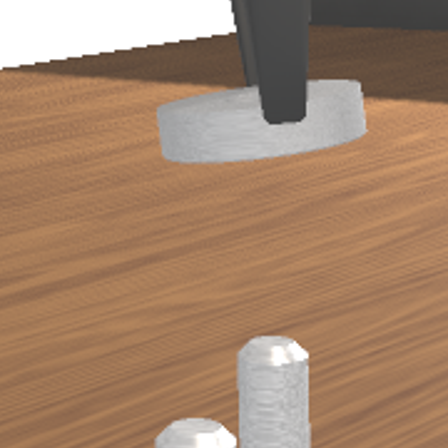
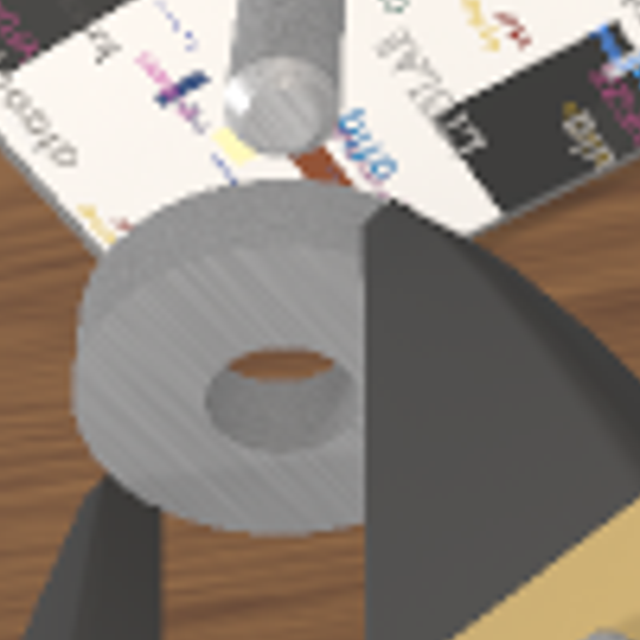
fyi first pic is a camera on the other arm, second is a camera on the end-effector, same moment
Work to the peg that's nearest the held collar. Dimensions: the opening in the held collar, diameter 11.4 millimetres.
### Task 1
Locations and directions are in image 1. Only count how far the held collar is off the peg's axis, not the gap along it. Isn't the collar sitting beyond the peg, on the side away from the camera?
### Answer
No
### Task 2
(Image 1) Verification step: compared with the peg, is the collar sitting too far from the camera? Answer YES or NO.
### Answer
NO
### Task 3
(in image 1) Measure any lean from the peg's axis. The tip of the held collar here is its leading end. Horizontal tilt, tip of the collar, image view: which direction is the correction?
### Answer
Left
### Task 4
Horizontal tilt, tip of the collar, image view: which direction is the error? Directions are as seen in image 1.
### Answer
Right
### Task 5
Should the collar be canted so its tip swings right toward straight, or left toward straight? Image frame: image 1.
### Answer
Left
